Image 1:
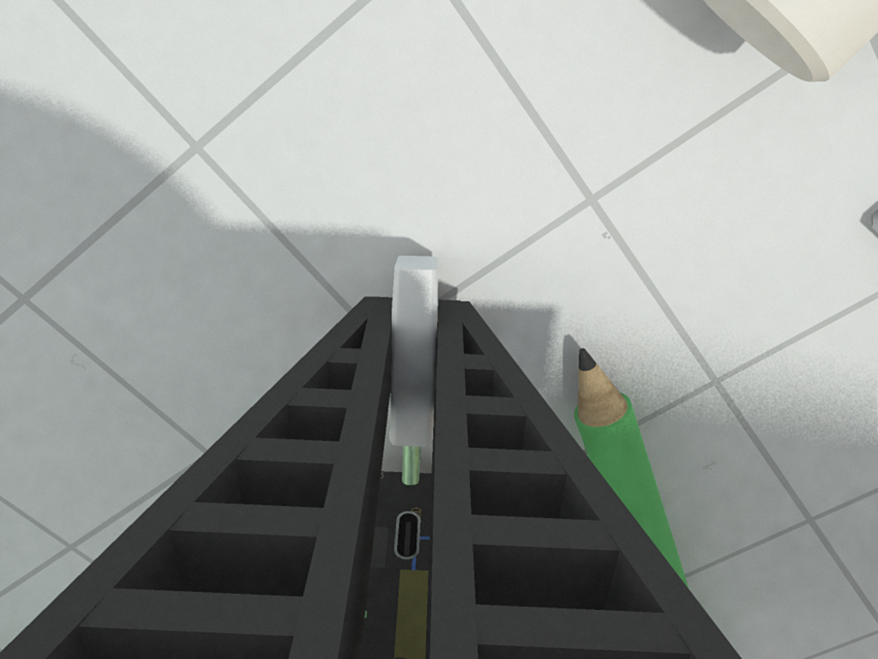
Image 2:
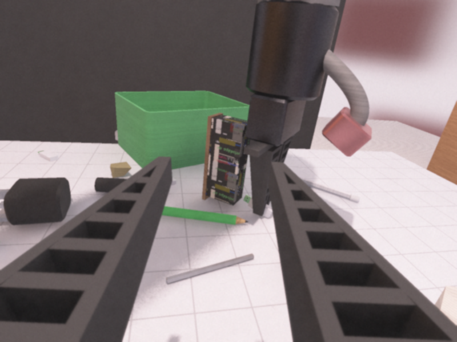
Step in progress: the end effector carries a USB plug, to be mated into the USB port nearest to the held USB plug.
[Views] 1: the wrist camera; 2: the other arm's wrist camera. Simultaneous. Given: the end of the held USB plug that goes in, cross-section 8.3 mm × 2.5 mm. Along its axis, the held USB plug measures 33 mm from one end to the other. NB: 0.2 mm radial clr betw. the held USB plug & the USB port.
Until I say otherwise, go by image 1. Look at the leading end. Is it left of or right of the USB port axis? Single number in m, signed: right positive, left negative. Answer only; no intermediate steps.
0.0002
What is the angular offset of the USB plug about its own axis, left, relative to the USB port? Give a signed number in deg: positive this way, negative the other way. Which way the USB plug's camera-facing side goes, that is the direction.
0
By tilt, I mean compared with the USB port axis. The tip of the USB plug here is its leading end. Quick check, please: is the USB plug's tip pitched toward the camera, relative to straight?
Yes
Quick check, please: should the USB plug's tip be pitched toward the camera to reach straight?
No
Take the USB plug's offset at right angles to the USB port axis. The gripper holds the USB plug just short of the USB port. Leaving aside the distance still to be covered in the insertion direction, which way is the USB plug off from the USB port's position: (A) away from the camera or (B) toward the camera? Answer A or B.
A
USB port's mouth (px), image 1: (407, 534)
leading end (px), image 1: (411, 473)
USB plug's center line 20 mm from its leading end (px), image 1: (414, 348)
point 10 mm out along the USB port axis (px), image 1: (409, 485)
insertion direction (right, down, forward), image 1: [-0.05, 0.86, 0.51]
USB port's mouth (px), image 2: (239, 190)
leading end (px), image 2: (244, 197)
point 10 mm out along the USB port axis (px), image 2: (247, 193)
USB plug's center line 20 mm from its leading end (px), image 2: (260, 207)
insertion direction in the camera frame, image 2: [-0.87, -0.28, 0.40]
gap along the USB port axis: 0.0074 m
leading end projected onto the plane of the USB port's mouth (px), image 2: (238, 195)
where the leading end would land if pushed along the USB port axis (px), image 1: (410, 508)
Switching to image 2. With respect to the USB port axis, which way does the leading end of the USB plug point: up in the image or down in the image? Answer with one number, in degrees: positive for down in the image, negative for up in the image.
-12
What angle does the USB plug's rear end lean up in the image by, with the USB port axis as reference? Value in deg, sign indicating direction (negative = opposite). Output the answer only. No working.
-12
